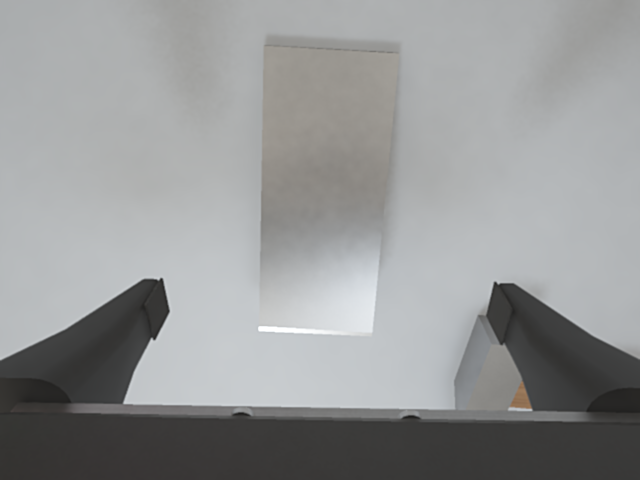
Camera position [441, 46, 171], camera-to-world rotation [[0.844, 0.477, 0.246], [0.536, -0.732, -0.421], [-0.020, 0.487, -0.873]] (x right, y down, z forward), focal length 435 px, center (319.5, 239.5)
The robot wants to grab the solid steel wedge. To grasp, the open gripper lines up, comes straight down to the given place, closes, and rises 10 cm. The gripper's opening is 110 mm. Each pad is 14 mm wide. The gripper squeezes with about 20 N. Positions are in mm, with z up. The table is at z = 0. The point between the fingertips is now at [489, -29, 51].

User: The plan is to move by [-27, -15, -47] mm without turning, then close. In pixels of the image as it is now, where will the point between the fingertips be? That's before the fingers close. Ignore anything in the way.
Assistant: [256, 228]

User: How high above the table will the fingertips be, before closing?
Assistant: 4 mm

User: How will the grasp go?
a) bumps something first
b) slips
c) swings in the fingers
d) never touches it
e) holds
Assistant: e

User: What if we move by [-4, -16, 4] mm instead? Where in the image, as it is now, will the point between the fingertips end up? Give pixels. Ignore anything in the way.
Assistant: [292, 329]
